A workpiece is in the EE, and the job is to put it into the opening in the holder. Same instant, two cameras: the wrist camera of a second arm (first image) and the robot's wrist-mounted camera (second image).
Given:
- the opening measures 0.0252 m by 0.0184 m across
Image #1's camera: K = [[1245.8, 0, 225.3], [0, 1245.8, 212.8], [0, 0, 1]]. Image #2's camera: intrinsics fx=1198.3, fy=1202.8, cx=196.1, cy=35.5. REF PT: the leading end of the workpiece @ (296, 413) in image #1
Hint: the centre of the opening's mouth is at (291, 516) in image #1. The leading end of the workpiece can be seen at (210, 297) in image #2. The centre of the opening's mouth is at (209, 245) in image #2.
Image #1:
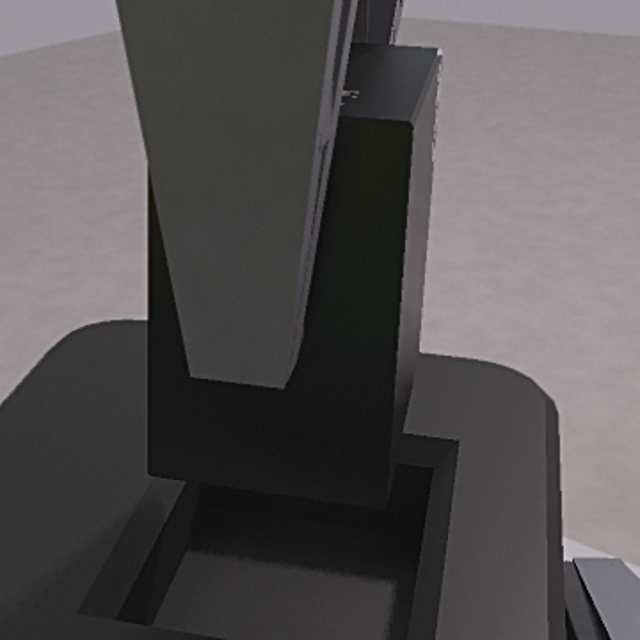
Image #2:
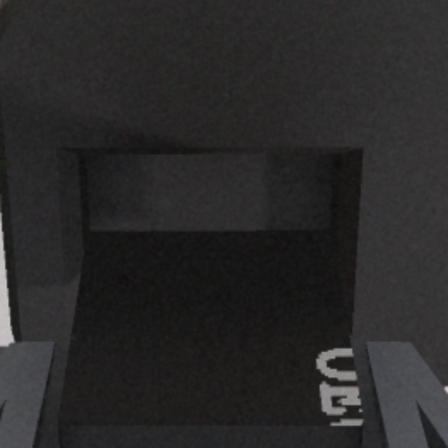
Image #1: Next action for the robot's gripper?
It's lined up and straight, so guide it straight in.
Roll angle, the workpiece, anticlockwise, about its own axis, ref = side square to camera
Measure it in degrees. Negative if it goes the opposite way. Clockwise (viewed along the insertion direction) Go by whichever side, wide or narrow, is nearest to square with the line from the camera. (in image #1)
-9
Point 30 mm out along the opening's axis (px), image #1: (309, 105)
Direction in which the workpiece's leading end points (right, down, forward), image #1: [-0.02, 0.95, 0.32]
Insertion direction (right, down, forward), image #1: [-0.02, 0.95, 0.32]
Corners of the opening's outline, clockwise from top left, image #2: (76, 164), (343, 163), (335, 321), (85, 321)
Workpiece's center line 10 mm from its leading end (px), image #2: (210, 371)
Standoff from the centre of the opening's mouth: 8 mm
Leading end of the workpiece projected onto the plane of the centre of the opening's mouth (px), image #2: (209, 245)
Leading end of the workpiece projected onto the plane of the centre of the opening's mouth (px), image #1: (291, 516)
